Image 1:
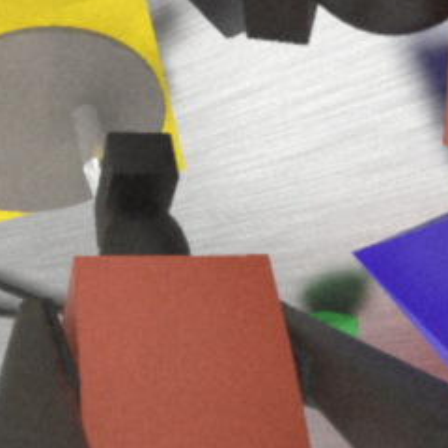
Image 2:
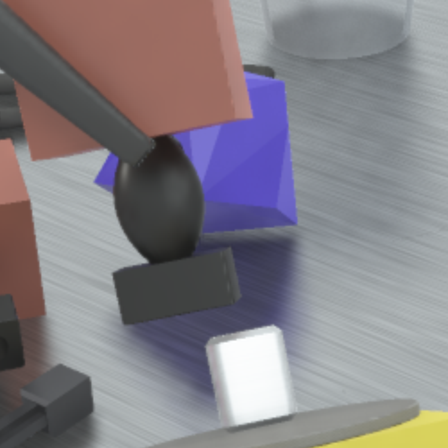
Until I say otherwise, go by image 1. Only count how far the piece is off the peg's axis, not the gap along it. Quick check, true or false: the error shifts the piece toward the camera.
True

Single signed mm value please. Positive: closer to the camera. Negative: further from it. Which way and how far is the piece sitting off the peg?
11

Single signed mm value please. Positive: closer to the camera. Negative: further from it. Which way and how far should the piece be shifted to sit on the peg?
-11

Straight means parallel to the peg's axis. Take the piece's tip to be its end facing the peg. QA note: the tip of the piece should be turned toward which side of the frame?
Left

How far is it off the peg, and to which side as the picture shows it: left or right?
7 mm to the right

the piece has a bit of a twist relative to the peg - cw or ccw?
cw

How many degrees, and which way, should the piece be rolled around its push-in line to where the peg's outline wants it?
20° counterclockwise.
